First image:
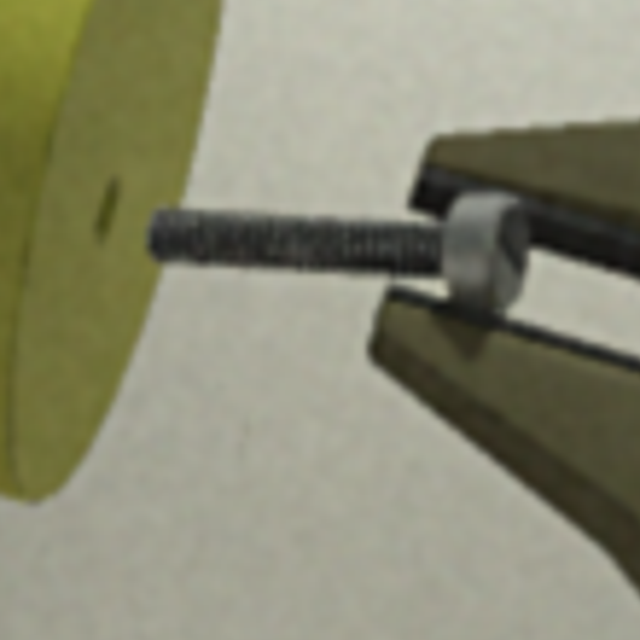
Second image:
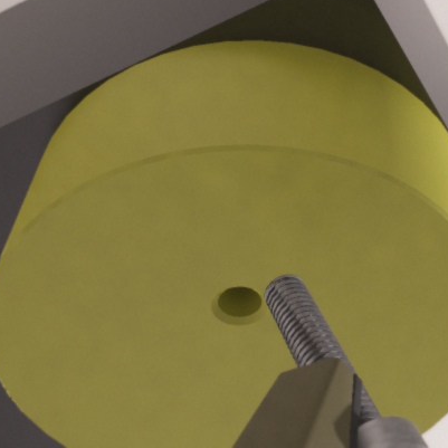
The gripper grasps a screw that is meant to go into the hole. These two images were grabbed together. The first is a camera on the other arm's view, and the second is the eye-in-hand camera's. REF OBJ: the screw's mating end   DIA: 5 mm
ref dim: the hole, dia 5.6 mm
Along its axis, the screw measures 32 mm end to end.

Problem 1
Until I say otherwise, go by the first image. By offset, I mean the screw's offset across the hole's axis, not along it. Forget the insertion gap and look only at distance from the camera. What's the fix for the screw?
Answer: Move it away from the camera.
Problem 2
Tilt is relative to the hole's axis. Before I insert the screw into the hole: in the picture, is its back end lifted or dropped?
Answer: Lifted
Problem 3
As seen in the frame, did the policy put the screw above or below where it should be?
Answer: Below
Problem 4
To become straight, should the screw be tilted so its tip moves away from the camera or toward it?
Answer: It should be tilted so its tip moves toward the camera.
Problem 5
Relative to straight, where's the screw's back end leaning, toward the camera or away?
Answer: It's leaning toward the camera.
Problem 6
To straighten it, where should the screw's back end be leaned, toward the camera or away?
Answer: It should be leaned away from the camera.
